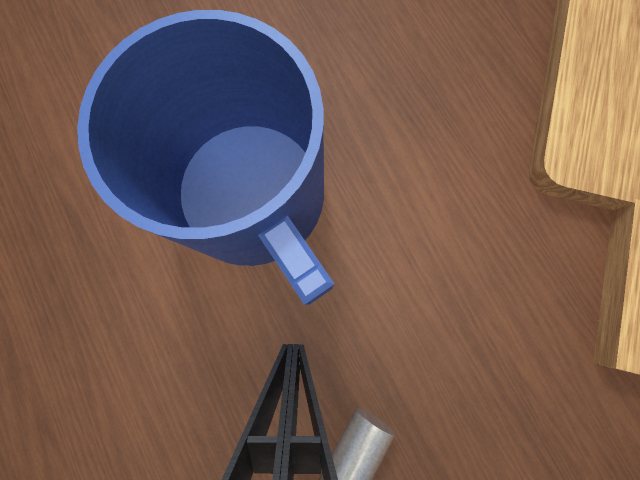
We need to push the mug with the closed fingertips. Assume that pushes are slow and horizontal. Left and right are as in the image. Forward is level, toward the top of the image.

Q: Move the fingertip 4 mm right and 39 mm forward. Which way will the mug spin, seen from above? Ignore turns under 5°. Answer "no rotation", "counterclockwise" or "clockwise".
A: counterclockwise

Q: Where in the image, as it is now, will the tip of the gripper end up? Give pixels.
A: (306, 236)

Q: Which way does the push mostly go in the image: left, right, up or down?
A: up

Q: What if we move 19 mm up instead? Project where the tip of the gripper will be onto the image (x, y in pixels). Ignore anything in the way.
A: (288, 366)

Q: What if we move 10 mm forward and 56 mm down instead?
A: (304, 317)

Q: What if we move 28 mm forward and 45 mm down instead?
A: (303, 277)

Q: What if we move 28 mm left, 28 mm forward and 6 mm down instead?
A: (217, 272)

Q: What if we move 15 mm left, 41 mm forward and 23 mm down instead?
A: (264, 242)

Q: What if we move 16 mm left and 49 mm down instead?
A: (267, 341)
